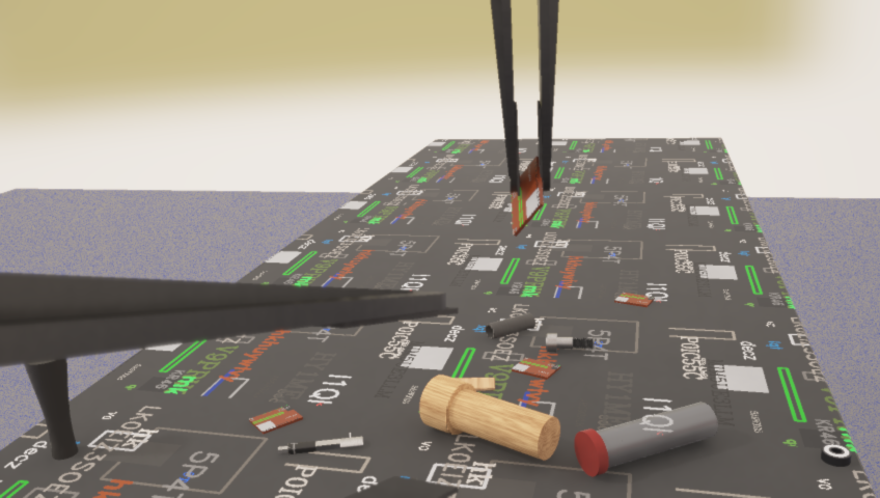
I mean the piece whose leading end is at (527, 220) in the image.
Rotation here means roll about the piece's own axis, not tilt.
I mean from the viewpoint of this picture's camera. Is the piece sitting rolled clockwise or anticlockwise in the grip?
Clockwise

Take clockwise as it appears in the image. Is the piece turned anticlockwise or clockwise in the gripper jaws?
Clockwise

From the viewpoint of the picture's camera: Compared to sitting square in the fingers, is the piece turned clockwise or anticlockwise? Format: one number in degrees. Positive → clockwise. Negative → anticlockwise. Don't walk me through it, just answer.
32
